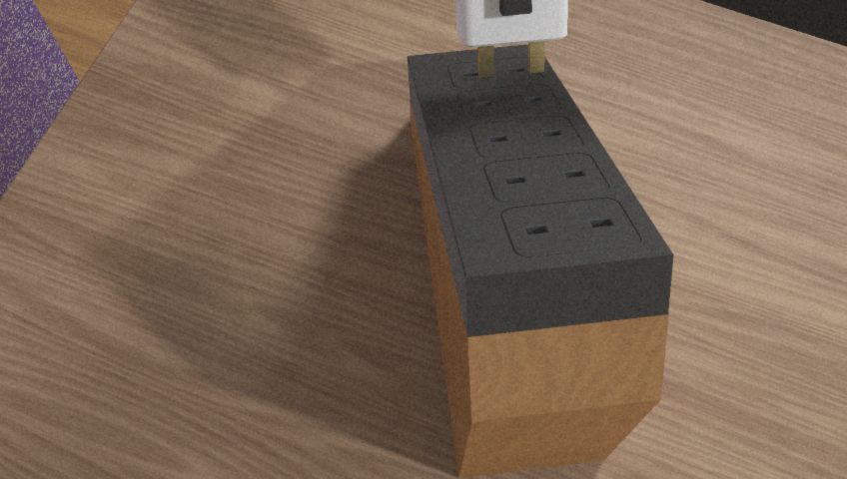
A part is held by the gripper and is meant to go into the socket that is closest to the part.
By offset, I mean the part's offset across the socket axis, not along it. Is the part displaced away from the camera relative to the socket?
Yes

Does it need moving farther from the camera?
No.

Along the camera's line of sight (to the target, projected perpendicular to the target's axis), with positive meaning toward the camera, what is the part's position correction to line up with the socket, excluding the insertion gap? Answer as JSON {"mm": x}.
{"mm": 4}

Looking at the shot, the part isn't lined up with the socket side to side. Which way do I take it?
Left

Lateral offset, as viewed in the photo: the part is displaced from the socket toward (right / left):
Right

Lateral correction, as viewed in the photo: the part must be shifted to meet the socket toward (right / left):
Left
